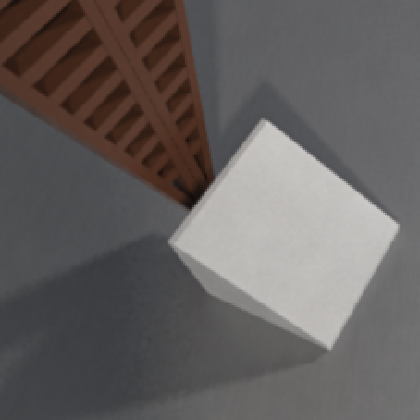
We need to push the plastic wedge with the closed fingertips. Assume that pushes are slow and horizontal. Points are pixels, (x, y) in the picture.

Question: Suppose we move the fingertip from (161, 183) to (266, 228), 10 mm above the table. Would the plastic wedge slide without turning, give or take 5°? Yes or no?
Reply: Yes
